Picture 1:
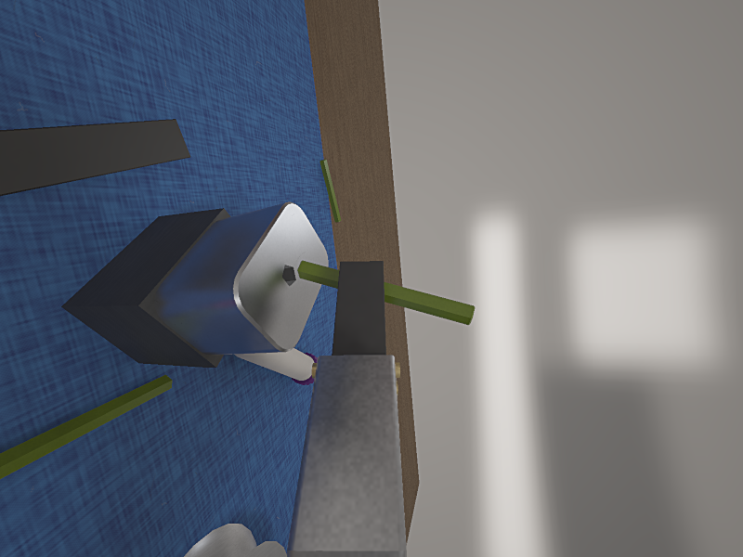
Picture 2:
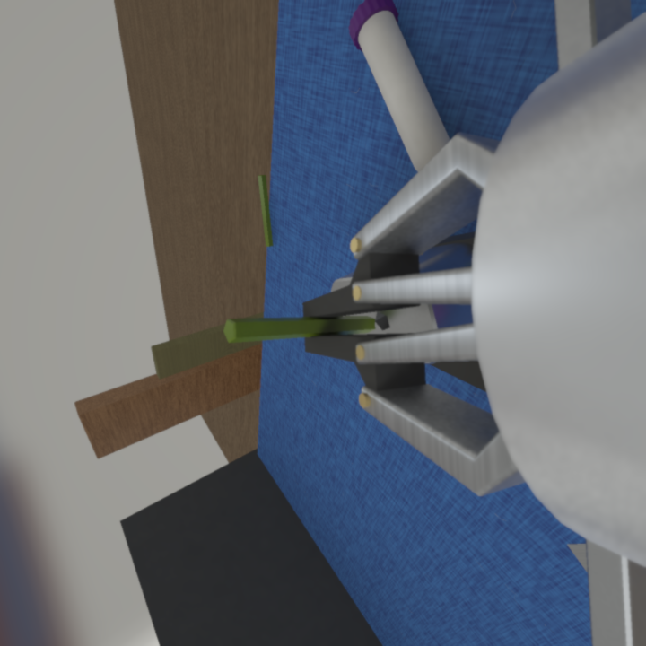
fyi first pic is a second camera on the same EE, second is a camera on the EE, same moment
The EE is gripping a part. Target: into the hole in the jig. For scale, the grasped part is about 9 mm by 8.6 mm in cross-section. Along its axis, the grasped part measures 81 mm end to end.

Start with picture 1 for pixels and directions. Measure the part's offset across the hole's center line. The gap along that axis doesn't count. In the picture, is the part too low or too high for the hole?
It's too high in the picture.
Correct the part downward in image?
Yes
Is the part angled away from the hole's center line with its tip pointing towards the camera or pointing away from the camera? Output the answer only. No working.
Towards
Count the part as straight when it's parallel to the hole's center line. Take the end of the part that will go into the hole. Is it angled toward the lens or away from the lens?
Toward the lens
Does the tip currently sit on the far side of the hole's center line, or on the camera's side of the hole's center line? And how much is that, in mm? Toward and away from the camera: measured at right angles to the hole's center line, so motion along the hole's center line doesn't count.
3.6 mm to the far side
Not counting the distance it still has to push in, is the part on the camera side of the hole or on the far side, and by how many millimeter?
On the far side, 3.6 mm.
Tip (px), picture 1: [301, 268]
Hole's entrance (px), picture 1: [289, 275]
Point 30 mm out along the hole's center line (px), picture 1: [344, 266]
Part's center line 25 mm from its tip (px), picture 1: [349, 281]
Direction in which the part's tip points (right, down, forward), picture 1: [-0.94, -0.25, 0.22]
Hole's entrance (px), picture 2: [382, 321]
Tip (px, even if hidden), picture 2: [369, 324]
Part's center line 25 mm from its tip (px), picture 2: [336, 325]
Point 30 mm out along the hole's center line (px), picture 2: [339, 346]
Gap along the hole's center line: 4.8 mm
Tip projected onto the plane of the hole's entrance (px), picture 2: [376, 320]
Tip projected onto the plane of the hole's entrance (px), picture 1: [293, 269]
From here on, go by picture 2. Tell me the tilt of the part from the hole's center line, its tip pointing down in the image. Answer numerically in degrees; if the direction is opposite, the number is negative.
+17
